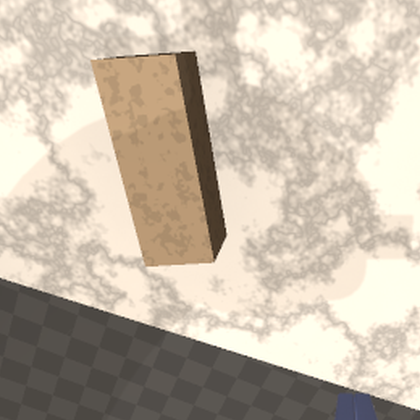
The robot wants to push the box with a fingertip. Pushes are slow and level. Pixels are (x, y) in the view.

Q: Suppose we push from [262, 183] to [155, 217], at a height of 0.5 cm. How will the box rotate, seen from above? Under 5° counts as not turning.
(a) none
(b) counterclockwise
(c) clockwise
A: c
